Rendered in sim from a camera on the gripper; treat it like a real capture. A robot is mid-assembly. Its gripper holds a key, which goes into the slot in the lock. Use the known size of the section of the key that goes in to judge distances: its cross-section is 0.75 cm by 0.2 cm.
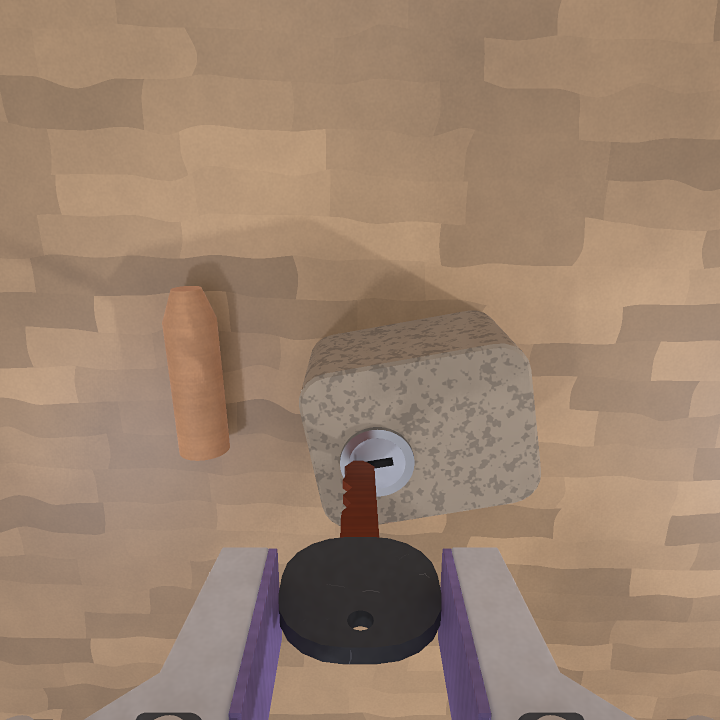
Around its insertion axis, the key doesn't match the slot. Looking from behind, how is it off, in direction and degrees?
Clockwise by 10°
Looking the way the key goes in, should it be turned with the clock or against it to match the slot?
Against it
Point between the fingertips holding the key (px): (360, 593)
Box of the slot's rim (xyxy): [360, 457, 393, 470]
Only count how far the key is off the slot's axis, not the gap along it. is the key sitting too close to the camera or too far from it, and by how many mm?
too close to the camera, 1 mm
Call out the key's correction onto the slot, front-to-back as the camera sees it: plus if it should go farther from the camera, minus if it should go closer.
+1 mm
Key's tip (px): (358, 464)
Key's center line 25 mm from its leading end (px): (359, 525)
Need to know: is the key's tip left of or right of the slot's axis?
Left
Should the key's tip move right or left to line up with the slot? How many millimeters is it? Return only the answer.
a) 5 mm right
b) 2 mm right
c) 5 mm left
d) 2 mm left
a
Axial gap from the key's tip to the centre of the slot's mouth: 1 mm
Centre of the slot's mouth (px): (377, 463)
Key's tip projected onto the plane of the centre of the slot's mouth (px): (358, 462)
